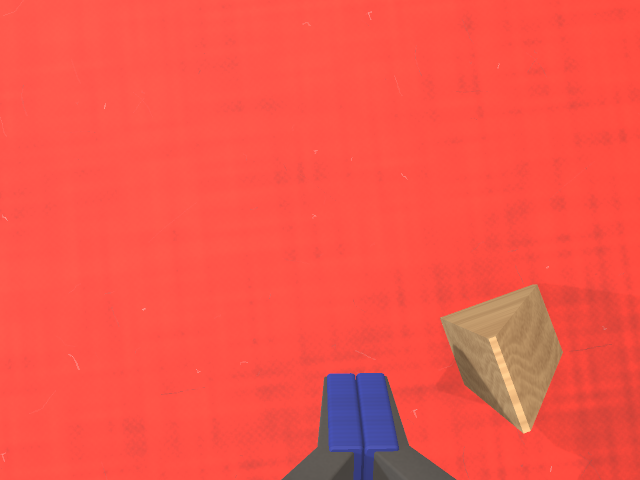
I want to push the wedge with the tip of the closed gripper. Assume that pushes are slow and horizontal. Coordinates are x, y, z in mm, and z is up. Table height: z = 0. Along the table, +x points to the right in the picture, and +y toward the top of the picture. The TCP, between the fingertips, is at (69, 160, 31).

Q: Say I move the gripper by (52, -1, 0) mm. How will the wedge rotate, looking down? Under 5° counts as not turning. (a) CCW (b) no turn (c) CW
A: a
